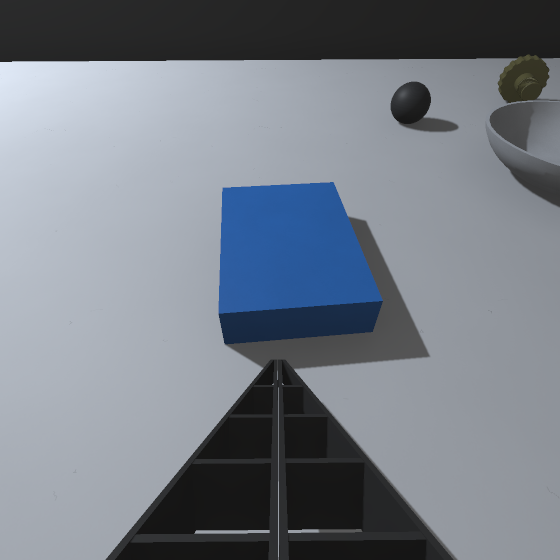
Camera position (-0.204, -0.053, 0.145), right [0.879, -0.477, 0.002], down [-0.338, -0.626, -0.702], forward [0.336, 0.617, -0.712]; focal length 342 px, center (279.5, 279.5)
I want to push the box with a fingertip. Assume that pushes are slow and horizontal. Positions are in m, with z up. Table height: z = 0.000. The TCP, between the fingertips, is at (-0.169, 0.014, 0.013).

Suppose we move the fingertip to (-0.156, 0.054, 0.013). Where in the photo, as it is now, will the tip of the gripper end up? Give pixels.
(263, 298)

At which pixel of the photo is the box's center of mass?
(287, 250)

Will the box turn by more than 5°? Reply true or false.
true

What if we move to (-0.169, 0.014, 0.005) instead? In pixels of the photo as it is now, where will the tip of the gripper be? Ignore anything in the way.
(277, 379)
